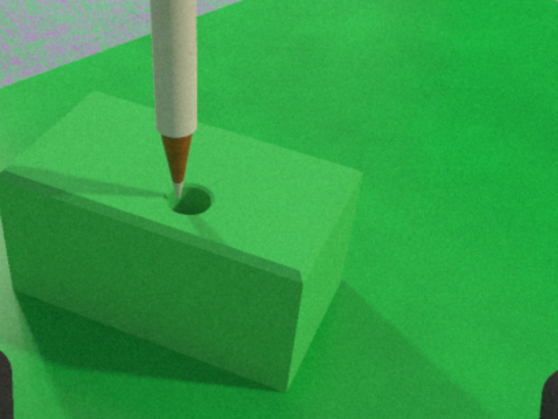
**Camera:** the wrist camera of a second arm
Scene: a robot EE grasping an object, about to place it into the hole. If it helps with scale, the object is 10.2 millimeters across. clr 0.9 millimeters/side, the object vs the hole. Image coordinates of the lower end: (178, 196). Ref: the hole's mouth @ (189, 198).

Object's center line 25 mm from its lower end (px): (176, 117)
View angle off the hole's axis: 51°
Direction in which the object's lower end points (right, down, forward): [-0.05, 0.76, 0.65]

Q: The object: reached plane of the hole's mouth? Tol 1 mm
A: Yes
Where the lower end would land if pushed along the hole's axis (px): (178, 197)
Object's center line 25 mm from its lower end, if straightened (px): (179, 117)

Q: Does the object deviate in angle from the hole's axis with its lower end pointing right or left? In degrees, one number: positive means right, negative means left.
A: 2

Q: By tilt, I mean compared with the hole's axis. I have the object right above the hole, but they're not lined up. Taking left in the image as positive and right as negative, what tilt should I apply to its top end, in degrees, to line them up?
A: -2°

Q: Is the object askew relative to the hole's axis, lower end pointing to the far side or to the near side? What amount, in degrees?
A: Far side, 1°

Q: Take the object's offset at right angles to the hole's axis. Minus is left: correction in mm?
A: 2.9 mm
